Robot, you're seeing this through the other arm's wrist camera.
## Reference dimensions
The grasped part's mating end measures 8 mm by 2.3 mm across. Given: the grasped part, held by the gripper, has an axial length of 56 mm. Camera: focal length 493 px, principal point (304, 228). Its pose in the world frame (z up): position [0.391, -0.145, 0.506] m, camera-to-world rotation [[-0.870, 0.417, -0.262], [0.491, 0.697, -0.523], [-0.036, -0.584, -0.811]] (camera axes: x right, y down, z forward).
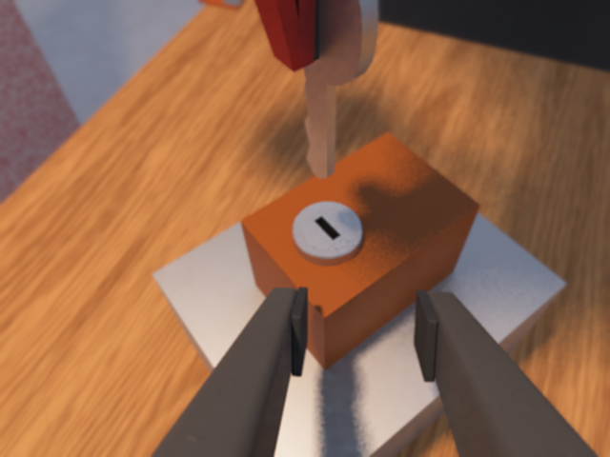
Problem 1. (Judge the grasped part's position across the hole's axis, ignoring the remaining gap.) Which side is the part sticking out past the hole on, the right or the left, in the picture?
left
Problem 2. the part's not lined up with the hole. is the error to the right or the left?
to the left
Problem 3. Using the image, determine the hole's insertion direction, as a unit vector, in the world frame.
[0.00, 0.00, -1.00]
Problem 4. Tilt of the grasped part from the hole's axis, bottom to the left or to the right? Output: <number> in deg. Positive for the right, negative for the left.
0
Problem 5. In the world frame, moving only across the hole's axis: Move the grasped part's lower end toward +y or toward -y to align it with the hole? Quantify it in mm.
0.2 mm -y
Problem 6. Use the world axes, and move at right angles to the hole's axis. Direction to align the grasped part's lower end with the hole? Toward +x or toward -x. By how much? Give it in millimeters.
2.1 mm -x
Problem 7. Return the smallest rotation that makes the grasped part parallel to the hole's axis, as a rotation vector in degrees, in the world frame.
[0, 0, 0]
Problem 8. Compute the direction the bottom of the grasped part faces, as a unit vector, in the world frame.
[0.00, 0.00, -1.00]
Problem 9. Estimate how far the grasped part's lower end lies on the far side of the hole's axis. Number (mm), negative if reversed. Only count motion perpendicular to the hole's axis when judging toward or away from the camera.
-1.3
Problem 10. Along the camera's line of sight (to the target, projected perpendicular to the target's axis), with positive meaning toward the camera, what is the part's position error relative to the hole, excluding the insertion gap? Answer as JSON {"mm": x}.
{"mm": 1.3}
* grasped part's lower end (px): (320, 173)
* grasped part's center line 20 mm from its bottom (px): (319, 108)
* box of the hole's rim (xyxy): [313, 215, 341, 240]
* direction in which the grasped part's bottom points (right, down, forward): [0.04, 0.58, 0.81]
